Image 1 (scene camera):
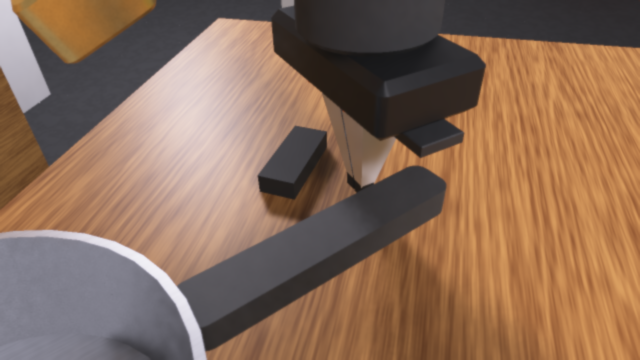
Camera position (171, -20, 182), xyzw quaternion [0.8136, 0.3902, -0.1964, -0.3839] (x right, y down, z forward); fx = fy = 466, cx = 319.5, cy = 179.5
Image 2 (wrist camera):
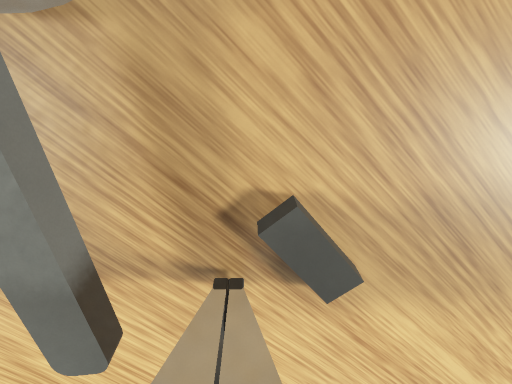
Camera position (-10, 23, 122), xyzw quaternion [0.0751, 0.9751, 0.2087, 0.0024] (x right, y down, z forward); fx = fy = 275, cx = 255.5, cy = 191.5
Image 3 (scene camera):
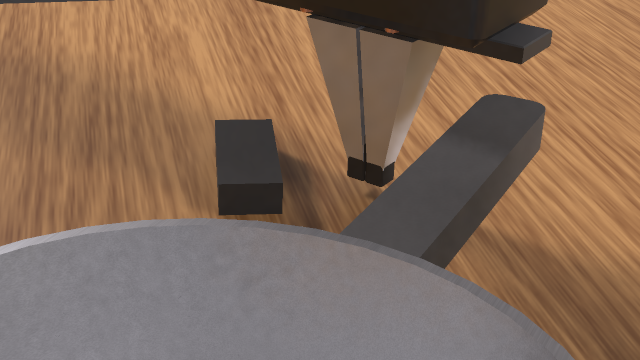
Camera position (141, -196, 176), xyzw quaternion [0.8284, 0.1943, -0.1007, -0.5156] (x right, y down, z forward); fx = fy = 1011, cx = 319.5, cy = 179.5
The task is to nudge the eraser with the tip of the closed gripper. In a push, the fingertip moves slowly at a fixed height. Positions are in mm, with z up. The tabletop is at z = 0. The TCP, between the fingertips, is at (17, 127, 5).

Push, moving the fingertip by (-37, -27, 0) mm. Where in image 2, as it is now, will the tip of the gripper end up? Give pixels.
(292, 232)

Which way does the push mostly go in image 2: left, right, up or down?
right

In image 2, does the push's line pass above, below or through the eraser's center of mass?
Above it

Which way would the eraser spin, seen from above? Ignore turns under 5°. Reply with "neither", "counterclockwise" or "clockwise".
clockwise
